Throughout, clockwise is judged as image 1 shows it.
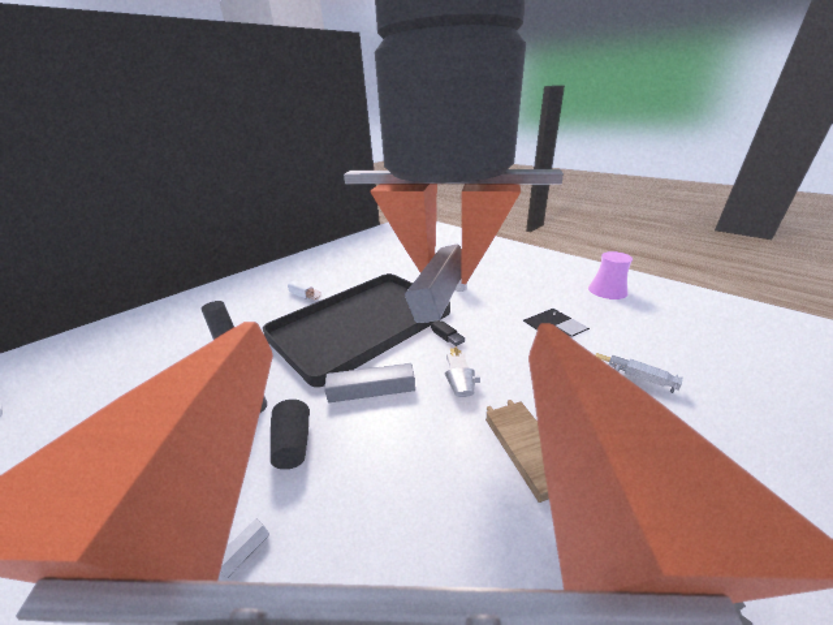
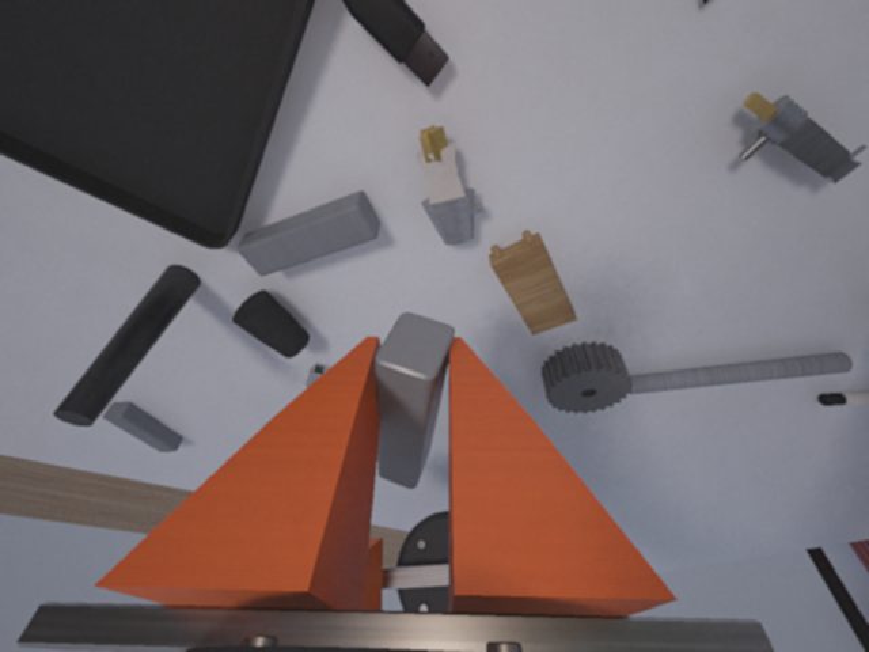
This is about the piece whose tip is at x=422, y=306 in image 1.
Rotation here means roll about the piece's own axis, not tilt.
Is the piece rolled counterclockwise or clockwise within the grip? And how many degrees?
Counterclockwise, 18°
